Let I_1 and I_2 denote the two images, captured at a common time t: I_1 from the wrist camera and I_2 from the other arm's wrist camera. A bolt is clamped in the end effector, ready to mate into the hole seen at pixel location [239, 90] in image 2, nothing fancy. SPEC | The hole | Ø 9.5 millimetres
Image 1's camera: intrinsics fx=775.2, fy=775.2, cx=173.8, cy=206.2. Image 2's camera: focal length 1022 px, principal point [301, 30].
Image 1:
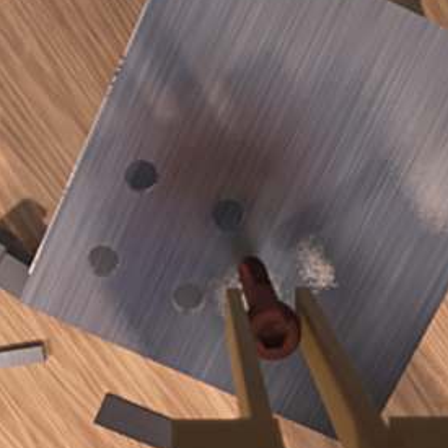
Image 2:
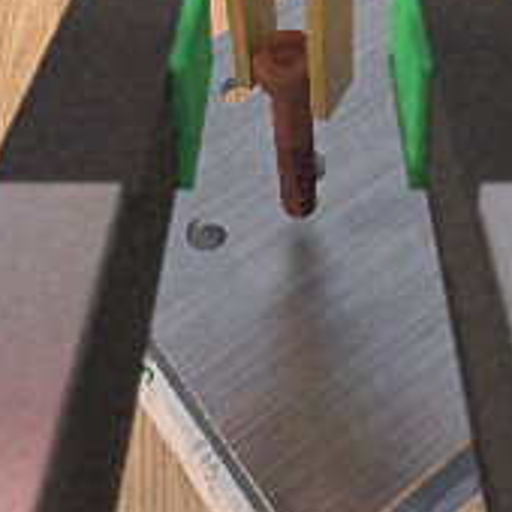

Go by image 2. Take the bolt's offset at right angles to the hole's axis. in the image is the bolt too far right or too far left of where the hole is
too far right
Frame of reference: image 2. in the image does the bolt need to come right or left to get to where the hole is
left
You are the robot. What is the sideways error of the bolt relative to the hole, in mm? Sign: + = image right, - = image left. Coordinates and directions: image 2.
+10.8 mm
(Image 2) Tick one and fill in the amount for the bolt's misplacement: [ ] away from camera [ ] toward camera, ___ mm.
Toward camera, 38.5 mm
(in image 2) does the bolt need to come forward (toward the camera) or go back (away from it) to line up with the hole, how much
back, 38.5 mm
